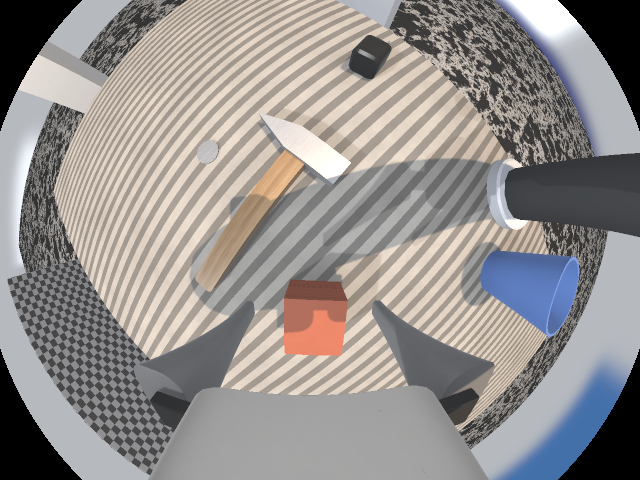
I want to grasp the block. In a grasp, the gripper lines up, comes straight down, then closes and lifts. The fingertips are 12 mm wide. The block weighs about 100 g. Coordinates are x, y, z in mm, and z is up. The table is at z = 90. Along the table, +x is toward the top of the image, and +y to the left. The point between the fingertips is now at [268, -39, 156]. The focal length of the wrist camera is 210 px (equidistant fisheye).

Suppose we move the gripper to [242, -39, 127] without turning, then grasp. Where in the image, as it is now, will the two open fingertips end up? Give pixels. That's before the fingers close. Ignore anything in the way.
[266, 321] and [360, 321]

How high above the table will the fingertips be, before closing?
37 mm

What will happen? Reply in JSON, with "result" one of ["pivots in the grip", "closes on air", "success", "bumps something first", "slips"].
{"result": "success"}
